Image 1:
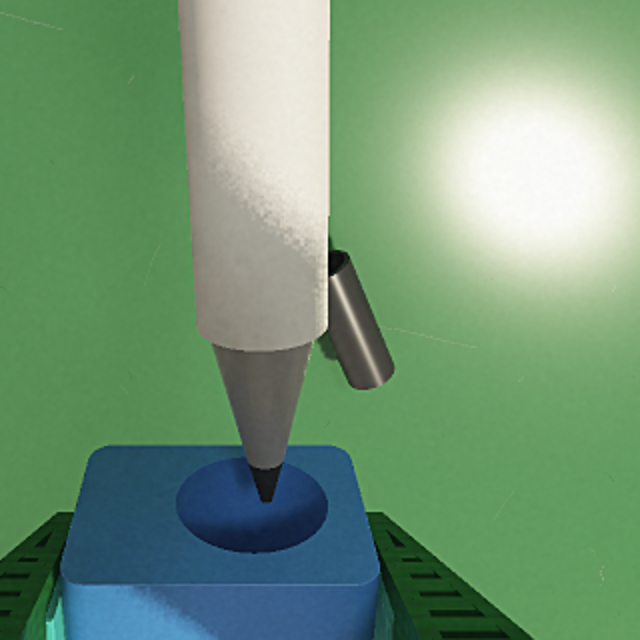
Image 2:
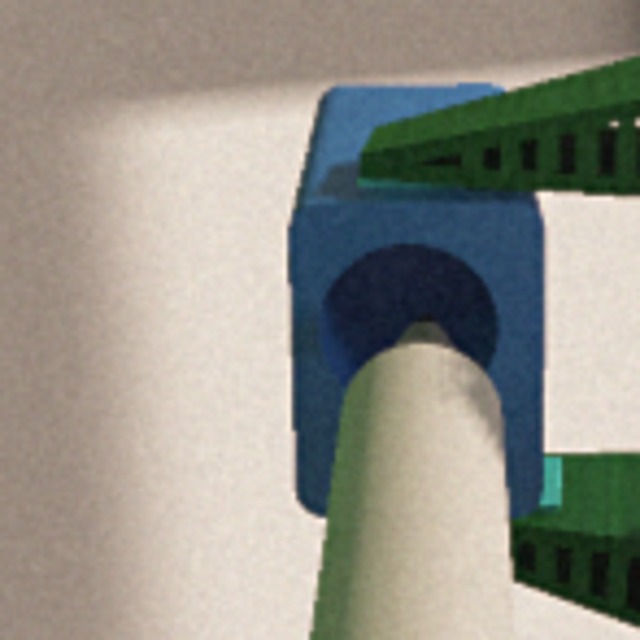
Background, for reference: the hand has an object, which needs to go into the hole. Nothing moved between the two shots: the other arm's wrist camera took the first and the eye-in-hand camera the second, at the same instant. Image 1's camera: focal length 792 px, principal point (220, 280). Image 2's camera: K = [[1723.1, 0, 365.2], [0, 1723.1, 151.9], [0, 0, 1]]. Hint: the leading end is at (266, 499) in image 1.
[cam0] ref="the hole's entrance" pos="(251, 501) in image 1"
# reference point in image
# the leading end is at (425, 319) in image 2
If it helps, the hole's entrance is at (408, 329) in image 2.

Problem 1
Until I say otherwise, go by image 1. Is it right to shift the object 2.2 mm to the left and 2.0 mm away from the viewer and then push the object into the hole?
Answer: Not yet. Tilt the object's rear end 3° to the right, pivoting on its leading end. Then make that move, and push it straight in.
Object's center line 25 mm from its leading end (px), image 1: (262, 343)
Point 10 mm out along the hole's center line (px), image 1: (252, 443)
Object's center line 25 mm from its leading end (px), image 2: (422, 406)
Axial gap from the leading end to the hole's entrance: 1.8 mm
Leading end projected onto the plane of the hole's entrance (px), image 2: (425, 313)
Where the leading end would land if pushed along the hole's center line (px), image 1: (266, 510)

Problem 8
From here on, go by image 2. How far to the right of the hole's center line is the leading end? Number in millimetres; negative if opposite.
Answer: 2.1

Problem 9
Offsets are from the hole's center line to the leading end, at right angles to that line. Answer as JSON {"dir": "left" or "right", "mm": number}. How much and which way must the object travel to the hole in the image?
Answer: {"dir": "left", "mm": 2.1}
